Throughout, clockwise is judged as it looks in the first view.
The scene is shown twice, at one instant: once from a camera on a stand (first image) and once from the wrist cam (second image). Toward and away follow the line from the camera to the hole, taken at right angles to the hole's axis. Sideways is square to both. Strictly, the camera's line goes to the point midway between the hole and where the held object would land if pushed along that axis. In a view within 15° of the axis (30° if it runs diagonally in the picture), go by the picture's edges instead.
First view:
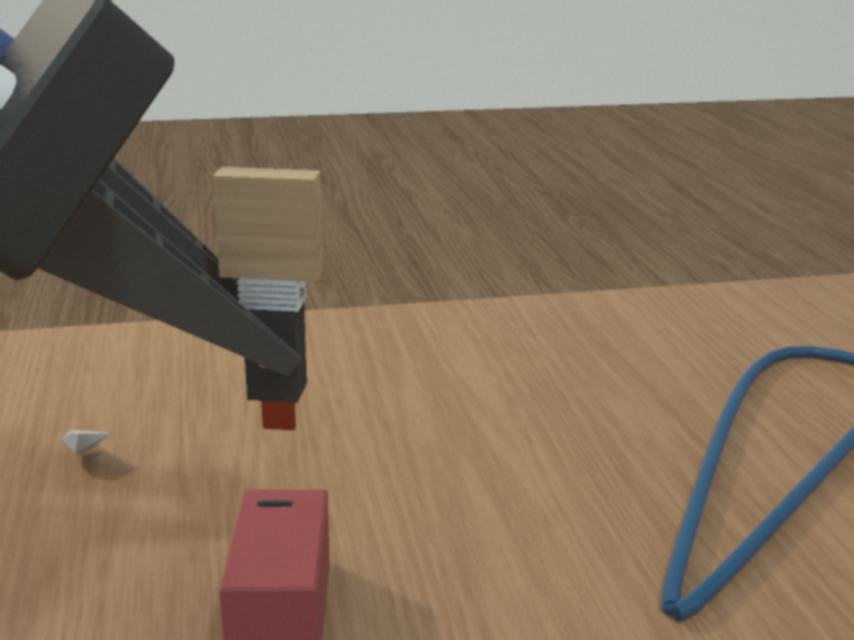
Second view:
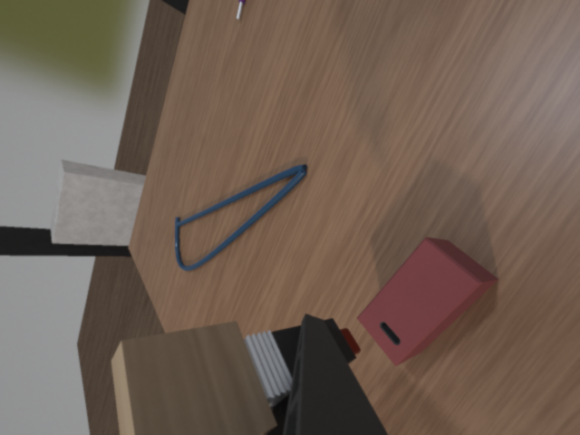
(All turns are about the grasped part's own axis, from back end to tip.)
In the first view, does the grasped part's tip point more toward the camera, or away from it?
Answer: away
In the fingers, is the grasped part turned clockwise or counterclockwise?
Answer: clockwise
